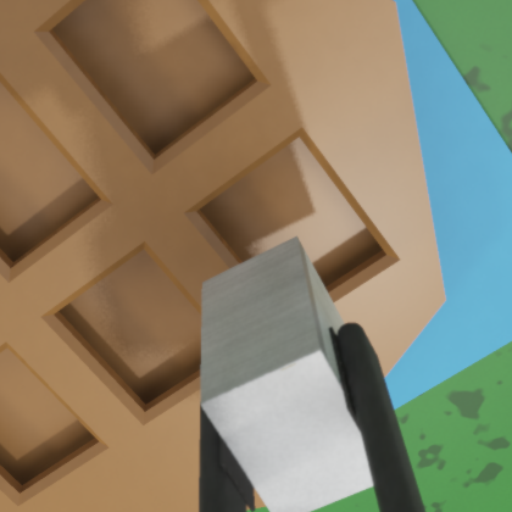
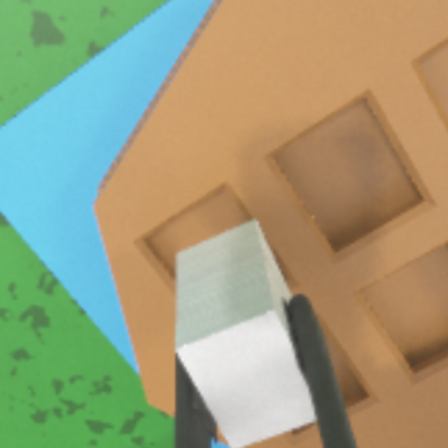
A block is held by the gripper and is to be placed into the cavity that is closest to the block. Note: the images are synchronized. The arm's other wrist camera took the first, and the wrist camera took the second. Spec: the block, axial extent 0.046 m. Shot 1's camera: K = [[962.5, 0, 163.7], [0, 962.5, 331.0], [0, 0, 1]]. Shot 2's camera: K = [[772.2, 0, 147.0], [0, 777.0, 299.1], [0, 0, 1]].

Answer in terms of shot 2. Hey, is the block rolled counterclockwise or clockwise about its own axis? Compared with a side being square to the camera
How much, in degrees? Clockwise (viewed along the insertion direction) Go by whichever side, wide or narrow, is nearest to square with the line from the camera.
16.7° counterclockwise
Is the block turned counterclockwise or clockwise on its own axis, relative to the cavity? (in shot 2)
Clockwise
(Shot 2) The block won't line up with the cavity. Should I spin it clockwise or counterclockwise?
Spin it 8.8° counterclockwise.
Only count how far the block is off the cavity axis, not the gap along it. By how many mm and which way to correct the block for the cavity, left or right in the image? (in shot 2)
5 mm left
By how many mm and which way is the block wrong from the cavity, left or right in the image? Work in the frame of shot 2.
5 mm right
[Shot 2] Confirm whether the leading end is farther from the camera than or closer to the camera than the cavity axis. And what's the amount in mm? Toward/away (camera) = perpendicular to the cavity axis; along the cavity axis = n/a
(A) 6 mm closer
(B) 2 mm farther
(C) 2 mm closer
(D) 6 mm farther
A
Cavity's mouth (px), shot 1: [292, 236]
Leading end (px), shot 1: [280, 313]
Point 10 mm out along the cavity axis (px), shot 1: [296, 254]
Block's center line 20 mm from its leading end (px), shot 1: [287, 362]
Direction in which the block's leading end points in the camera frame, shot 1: [0.04, -0.48, 0.88]
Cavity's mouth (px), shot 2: [216, 263]
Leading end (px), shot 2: [238, 281]
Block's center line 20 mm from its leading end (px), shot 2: [243, 320]
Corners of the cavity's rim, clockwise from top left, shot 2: [142, 243], [225, 190], [290, 283], [209, 330]
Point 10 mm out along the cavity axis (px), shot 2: [218, 279]
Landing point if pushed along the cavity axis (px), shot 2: [232, 242]
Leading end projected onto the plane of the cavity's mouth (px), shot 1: [273, 264]
